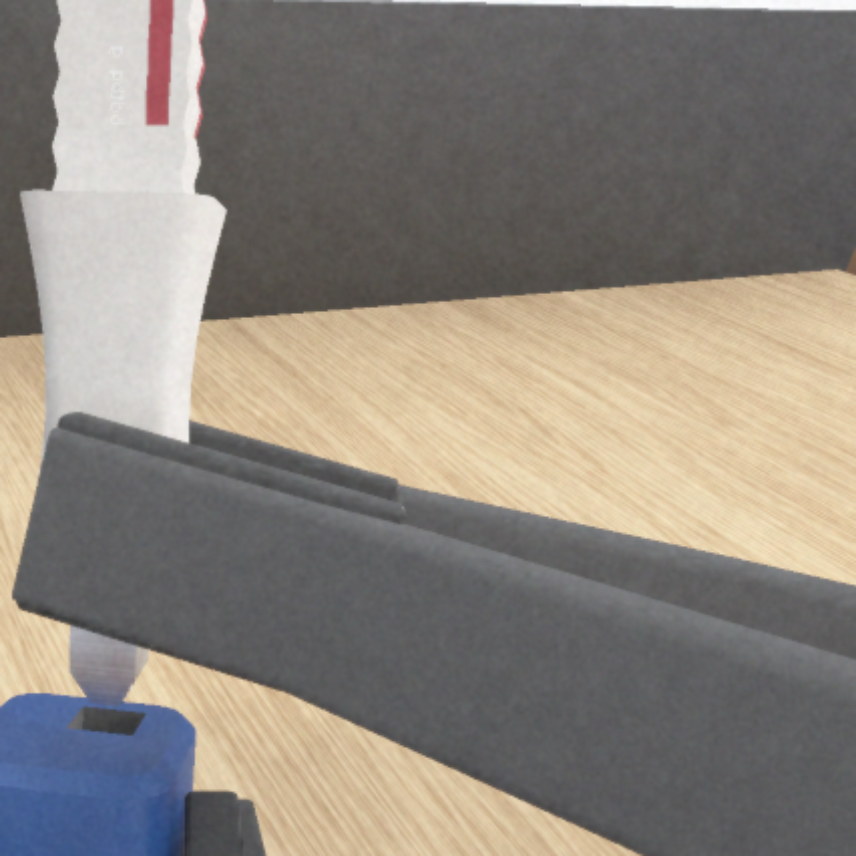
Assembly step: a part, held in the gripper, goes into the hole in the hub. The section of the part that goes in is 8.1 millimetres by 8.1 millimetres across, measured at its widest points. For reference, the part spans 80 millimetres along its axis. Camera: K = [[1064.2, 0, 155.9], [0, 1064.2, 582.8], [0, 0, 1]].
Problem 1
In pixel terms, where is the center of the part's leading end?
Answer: [108, 700]
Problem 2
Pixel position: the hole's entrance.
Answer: [107, 720]
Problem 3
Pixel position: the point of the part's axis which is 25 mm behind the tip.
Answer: [115, 498]
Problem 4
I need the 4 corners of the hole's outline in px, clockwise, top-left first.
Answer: [83, 706], [146, 713], [132, 735], [65, 728]
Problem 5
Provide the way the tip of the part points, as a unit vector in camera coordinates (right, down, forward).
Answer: [-0.04, 0.97, 0.22]
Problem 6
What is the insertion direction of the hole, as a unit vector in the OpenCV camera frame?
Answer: [-0.04, 0.97, 0.22]
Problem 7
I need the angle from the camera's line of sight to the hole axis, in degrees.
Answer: 70
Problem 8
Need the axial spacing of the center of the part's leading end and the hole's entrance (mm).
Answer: 6
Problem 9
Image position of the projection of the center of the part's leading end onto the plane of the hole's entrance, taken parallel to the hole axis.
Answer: [106, 749]
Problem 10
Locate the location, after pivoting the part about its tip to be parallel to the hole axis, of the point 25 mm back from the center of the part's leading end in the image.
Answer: [115, 498]
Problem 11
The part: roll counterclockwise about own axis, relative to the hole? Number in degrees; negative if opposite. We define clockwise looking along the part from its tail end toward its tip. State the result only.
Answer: 0
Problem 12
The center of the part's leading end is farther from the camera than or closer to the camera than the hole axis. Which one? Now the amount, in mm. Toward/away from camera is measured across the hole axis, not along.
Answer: 10 mm closer
